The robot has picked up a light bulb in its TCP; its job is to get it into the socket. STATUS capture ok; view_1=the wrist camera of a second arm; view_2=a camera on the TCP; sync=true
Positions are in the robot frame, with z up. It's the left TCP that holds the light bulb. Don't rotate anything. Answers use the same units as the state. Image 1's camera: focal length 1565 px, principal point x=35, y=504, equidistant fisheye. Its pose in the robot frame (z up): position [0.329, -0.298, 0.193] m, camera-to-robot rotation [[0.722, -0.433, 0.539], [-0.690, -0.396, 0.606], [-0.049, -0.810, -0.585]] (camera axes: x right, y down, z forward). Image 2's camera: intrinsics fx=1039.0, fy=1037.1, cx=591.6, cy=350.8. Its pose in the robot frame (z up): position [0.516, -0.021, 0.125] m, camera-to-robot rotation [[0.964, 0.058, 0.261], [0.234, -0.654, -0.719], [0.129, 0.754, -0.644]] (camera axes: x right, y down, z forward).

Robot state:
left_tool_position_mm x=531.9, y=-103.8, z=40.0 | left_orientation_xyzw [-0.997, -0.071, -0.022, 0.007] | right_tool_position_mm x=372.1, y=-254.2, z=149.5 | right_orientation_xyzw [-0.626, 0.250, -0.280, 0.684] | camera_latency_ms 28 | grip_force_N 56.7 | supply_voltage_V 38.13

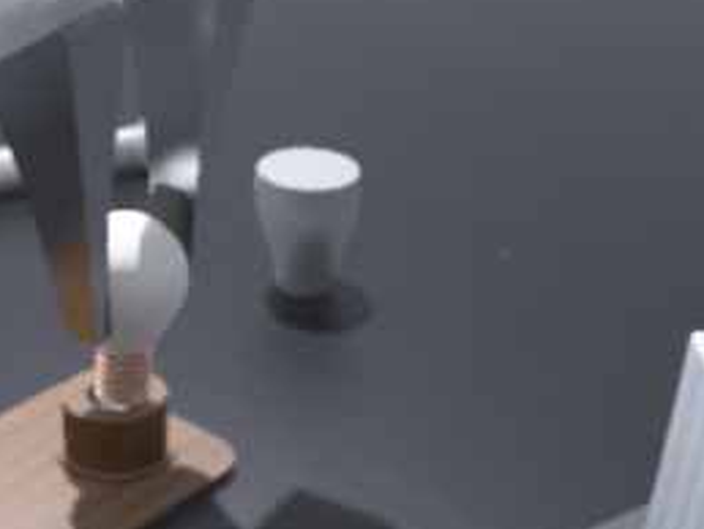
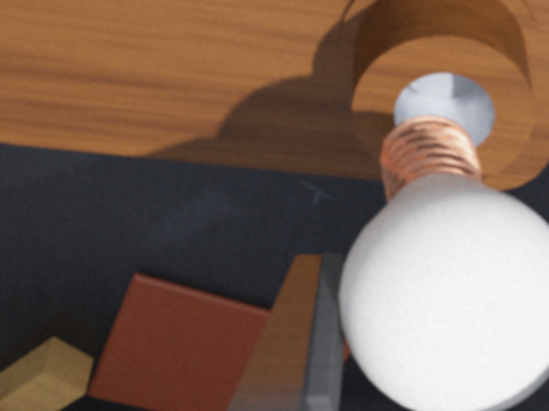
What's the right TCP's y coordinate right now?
-254.2 mm
